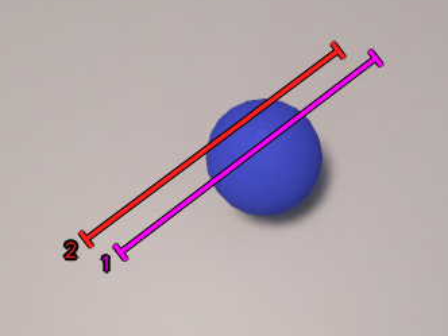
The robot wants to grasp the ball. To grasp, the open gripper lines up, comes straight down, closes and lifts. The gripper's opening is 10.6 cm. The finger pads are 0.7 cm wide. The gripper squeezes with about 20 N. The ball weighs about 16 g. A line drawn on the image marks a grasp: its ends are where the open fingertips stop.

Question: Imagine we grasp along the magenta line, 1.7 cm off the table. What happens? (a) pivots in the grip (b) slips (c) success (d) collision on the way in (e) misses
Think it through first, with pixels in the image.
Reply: Open fingertips: [120, 252] and [375, 58]
Way in: clear.
The fingers overlap it by 2.0 cm from their tips.
Width at the pads: 3.6 cm
Once gripped, the pads press on it head-on.
Weight: about 16 g
Center of mass: [264, 158], 0.5 cm horizontally from the middle of where it's gripped
The pads can hold that.
Answer: c
